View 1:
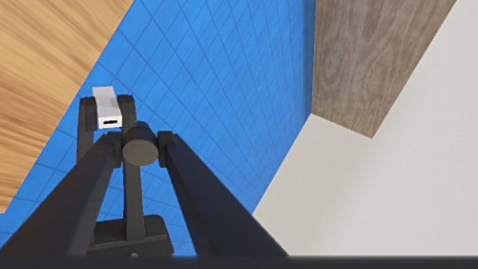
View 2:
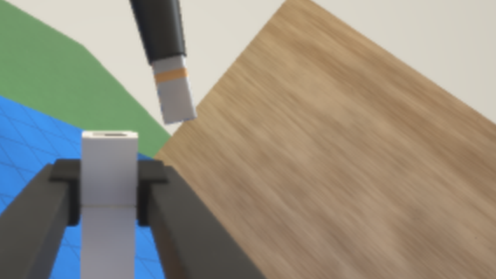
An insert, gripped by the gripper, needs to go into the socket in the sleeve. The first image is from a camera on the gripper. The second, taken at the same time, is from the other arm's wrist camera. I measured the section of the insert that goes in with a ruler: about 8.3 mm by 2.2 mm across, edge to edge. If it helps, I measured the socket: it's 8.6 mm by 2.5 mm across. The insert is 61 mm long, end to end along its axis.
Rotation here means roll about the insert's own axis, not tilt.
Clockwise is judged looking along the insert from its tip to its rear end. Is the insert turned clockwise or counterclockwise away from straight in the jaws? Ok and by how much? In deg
Counterclockwise, 8°
